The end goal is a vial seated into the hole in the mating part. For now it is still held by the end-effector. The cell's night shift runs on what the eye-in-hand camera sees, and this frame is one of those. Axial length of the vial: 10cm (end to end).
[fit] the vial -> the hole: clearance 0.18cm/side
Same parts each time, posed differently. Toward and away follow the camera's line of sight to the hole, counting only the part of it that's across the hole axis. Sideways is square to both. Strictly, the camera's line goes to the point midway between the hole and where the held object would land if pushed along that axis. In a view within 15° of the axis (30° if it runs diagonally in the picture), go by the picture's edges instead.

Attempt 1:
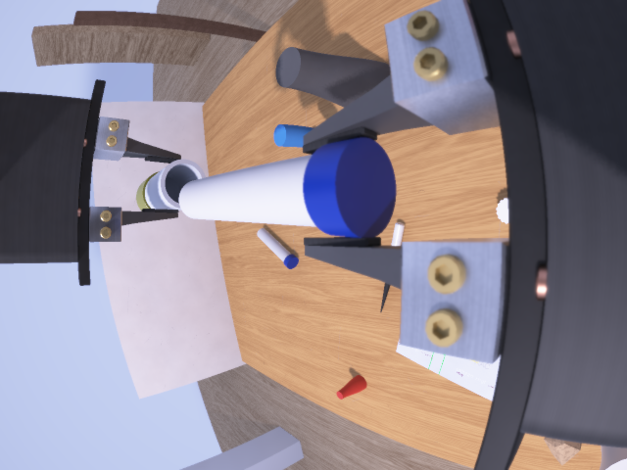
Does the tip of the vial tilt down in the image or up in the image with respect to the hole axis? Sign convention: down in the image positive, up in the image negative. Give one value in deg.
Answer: -3

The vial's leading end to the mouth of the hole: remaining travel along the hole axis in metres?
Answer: 0.0201 m

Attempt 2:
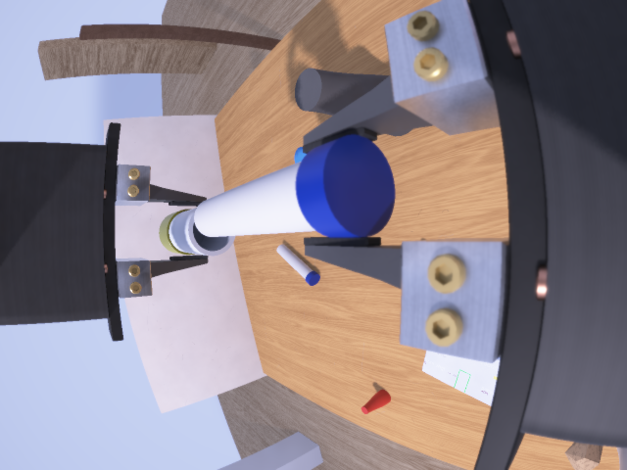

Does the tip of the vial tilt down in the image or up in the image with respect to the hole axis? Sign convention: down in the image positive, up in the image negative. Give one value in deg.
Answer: 1

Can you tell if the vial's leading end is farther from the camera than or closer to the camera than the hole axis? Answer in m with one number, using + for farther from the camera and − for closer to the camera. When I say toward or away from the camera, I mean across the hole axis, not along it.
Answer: -0.0032

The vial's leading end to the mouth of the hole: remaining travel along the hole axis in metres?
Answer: 0.0086 m

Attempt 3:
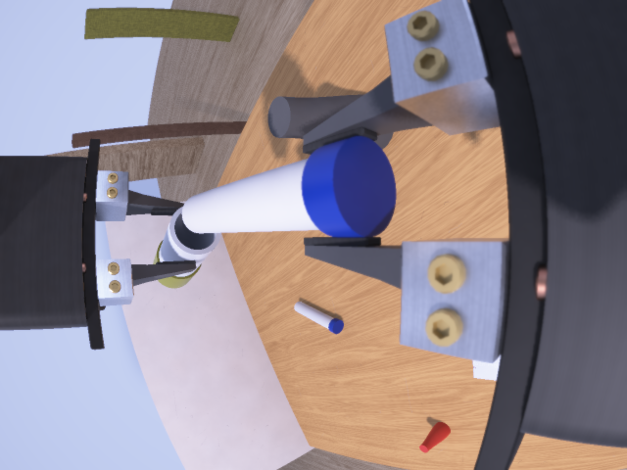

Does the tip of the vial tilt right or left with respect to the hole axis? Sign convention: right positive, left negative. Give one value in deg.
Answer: -10

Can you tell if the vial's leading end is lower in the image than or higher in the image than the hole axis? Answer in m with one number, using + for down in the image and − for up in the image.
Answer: -0.0042

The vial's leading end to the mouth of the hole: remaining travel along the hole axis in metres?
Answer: 0.0082 m

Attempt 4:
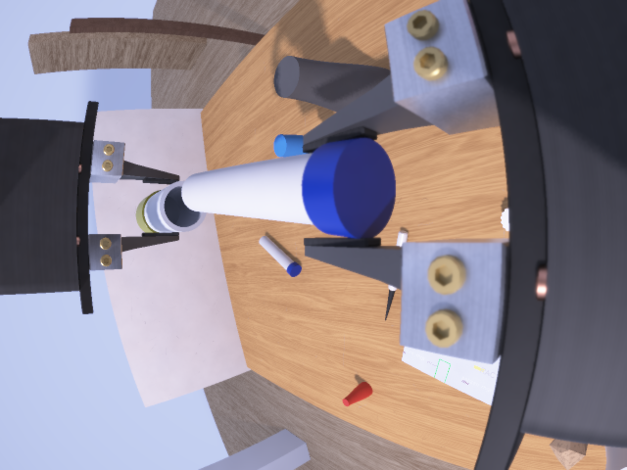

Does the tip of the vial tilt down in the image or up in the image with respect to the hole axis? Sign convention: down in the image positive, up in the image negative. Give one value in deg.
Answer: -6

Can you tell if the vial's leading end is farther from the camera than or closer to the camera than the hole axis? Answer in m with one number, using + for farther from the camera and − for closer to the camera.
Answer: 0.0037

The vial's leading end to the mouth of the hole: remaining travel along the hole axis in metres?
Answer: 0.0173 m

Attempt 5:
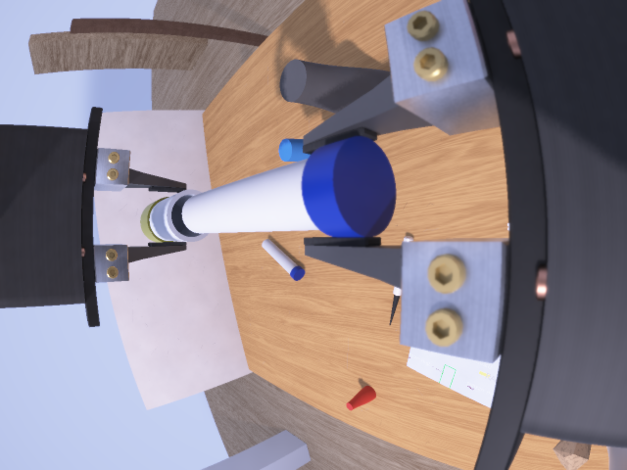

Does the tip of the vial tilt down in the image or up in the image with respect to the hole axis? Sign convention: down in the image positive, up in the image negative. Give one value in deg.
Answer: 0

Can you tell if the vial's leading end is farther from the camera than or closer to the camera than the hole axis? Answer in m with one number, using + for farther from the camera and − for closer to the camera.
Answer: 0.0000

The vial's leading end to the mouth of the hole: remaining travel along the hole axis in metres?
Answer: 0.0115 m

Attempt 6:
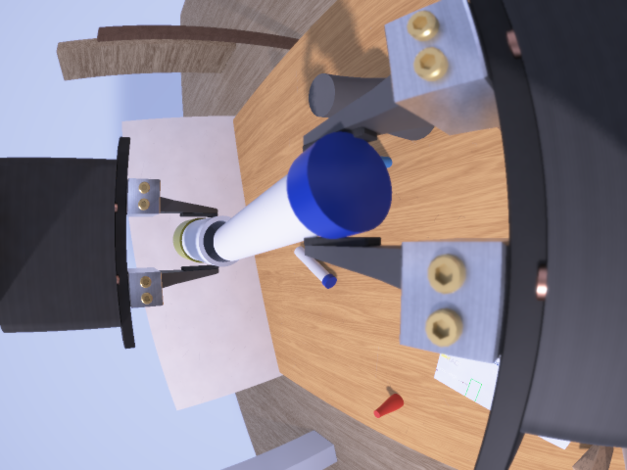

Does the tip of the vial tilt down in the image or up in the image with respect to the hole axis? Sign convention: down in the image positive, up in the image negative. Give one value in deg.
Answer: 8

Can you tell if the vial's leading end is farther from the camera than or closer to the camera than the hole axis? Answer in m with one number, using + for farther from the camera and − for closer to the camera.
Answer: 0.0007

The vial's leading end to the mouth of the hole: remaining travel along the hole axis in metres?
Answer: 0.0102 m

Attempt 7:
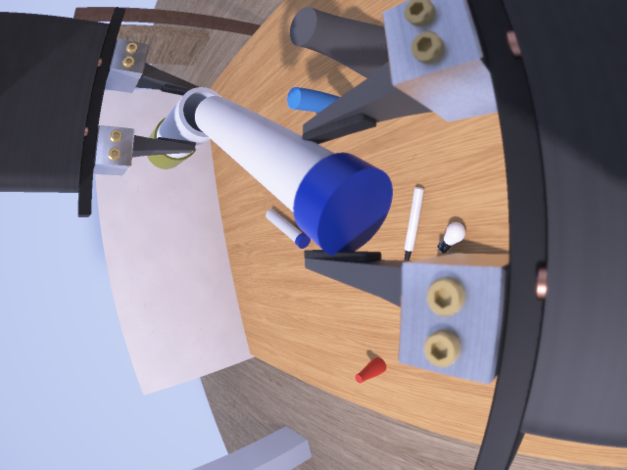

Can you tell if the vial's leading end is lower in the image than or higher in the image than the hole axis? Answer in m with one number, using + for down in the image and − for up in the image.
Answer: 0.0043

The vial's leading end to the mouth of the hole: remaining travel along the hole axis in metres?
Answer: 0.0084 m

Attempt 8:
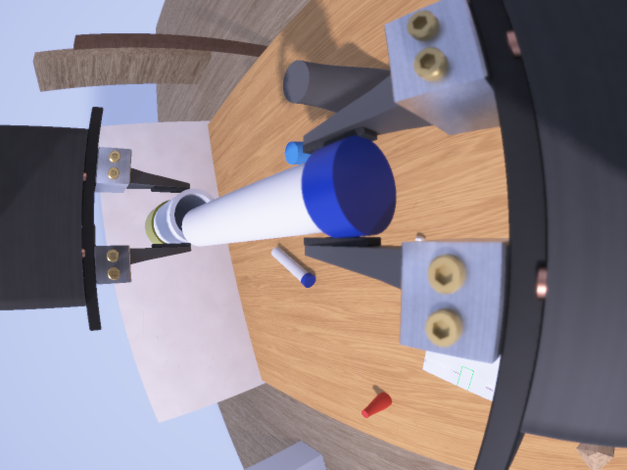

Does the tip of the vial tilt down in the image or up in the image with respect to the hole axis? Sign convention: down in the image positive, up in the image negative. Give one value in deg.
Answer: 0

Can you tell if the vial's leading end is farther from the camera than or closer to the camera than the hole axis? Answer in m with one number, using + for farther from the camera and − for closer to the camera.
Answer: -0.0019

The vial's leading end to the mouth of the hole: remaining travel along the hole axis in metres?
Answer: 0.0062 m
